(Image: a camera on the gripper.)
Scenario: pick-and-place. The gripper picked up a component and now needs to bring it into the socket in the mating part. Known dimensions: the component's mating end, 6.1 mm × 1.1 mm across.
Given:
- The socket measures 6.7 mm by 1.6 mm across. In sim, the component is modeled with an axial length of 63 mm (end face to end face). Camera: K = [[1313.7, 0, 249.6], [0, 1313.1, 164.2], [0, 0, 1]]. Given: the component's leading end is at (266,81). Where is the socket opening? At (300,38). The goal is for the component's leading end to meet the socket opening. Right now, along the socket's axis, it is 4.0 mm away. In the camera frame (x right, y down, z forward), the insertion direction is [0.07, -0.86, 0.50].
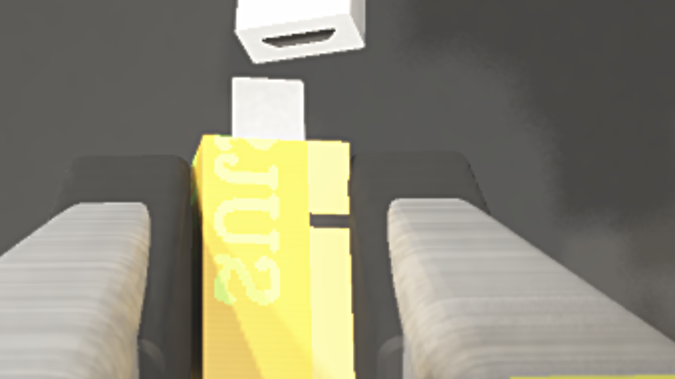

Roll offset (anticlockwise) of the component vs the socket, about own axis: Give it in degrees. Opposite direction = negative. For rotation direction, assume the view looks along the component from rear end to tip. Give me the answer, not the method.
-30
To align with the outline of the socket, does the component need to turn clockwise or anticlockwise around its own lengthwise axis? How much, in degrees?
anticlockwise, 30°
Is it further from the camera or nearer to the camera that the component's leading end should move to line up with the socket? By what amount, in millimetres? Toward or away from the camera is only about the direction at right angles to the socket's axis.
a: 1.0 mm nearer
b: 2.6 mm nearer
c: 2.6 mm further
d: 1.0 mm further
a
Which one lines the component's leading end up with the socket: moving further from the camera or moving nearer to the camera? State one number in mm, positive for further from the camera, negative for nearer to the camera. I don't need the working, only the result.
-1.0
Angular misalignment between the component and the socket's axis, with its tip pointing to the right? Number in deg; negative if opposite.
-5
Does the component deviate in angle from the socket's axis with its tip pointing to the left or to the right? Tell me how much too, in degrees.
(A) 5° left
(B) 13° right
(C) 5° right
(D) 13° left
A
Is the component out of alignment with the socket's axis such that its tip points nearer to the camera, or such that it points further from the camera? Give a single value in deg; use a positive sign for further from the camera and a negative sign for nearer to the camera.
-12
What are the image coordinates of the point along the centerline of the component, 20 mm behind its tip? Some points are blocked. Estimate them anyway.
(270,312)
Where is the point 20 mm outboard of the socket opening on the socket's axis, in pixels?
(287,246)
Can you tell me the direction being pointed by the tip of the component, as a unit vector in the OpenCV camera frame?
[-0.01, -0.95, 0.32]
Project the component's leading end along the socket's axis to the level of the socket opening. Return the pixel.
(269,43)
